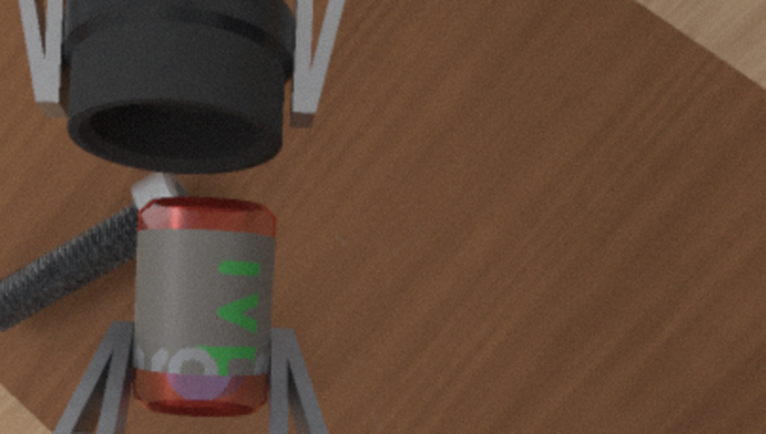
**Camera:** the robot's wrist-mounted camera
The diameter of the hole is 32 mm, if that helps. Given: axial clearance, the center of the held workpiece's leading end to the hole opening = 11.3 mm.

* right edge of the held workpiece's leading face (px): [266, 207]
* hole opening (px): [175, 141]
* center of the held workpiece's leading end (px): [208, 204]
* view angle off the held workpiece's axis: 83°
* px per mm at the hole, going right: 5.4

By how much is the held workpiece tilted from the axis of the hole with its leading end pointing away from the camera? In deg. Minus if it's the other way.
-8
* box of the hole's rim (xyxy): [89, 108, 260, 168]
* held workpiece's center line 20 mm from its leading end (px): [203, 311]
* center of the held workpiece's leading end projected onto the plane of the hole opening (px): [211, 145]
